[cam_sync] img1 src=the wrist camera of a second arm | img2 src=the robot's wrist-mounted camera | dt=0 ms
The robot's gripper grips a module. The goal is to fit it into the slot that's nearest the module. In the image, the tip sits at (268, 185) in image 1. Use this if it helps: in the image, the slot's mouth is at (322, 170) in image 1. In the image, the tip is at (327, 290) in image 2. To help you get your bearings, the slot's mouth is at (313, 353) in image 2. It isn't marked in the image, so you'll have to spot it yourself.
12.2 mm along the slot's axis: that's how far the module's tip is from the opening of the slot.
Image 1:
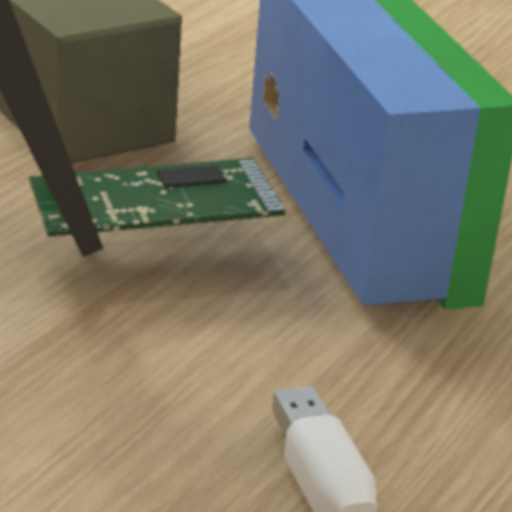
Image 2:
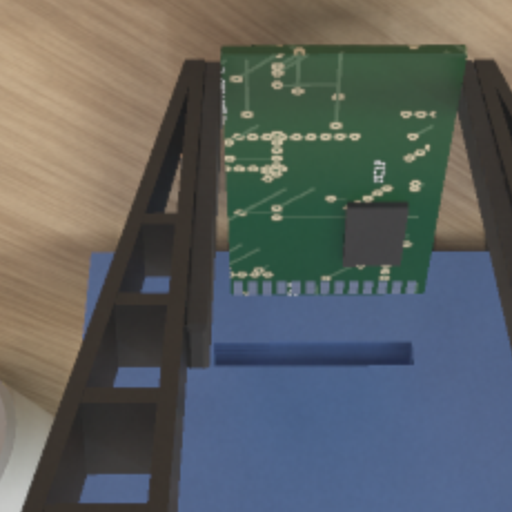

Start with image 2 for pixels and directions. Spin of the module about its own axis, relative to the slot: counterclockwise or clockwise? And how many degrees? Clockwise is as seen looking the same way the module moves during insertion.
0°
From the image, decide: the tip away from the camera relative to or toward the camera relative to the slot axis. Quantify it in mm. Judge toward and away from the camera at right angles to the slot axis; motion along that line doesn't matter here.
4 mm away
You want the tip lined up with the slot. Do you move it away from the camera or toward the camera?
toward
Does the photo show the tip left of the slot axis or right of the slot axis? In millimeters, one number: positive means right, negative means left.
1
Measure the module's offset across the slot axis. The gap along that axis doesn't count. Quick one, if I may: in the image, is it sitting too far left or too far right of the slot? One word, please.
right
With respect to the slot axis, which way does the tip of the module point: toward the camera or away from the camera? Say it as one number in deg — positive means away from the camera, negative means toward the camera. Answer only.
-1
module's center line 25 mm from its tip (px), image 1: (165, 194)
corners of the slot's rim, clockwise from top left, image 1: (304, 137), (343, 192), (341, 206), (303, 150)
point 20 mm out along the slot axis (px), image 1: (240, 176)
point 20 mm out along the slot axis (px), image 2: (317, 289)
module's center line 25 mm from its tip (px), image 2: (333, 195)
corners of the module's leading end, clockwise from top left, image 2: (231, 285), (423, 284), (424, 294), (231, 295)
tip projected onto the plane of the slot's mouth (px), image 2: (324, 329)
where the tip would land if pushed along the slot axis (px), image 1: (318, 181)
